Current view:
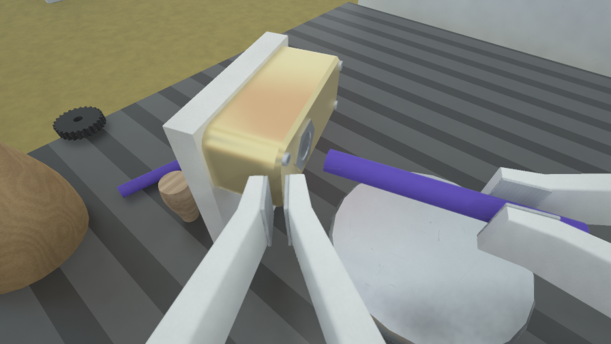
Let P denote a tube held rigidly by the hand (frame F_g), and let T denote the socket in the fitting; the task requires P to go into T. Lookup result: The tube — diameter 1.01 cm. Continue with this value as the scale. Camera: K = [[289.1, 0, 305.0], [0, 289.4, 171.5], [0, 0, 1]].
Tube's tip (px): (327, 160)
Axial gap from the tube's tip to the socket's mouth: 11.5 mm
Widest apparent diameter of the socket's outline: 28 px
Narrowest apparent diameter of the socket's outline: 7 px
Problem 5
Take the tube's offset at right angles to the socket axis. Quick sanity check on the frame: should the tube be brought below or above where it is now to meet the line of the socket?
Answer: Above
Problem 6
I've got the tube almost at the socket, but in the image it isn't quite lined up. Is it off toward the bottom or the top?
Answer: bottom
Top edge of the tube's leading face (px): (330, 148)
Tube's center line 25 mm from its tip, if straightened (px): (385, 176)
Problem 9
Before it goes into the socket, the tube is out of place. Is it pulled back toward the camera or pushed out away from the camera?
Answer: Pulled back
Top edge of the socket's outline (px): (309, 132)
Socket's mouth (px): (305, 146)
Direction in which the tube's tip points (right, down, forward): [-0.92, -0.29, 0.24]
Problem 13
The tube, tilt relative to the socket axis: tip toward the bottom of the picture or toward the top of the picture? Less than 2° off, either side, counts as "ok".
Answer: ok
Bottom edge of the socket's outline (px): (302, 159)
